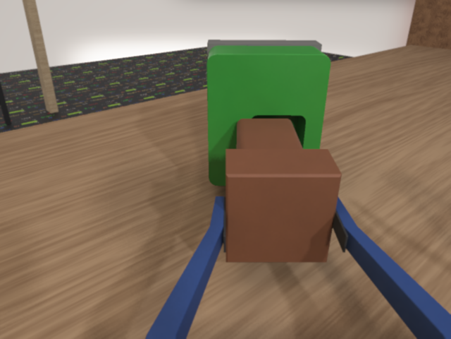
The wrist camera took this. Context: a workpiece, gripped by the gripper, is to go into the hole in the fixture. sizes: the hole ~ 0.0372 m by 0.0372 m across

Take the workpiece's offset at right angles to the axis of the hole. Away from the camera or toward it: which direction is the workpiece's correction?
Away from the camera.
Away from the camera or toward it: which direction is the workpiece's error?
Toward the camera.
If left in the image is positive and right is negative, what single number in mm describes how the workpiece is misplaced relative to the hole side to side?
+9 mm
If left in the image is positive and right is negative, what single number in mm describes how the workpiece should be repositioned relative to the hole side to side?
-9 mm
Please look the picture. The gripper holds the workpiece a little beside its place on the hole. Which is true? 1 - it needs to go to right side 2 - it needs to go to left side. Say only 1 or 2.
1
